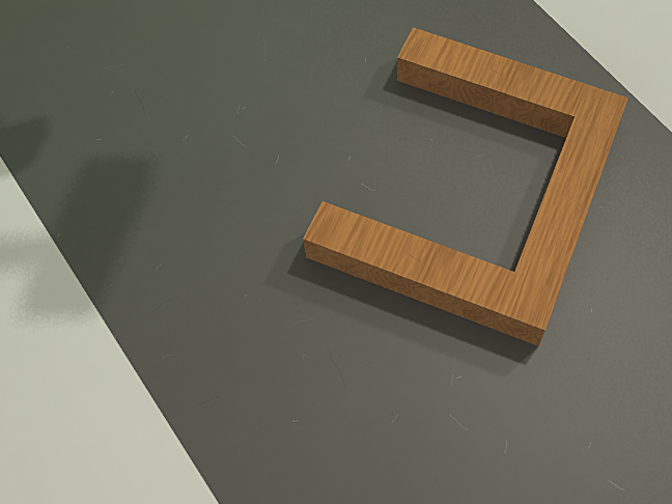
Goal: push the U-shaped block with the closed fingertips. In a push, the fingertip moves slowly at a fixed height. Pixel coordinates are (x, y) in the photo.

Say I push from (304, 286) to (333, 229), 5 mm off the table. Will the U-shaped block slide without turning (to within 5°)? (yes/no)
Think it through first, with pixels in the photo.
In the photo, it goes mostly up.
The center of mass is at (497, 184). Projected to the push's height, it's at (496, 190).
The push's line passes left of the center of mass.
Pushing up, left of the center of mass, turns it clockwise.
Answer: no
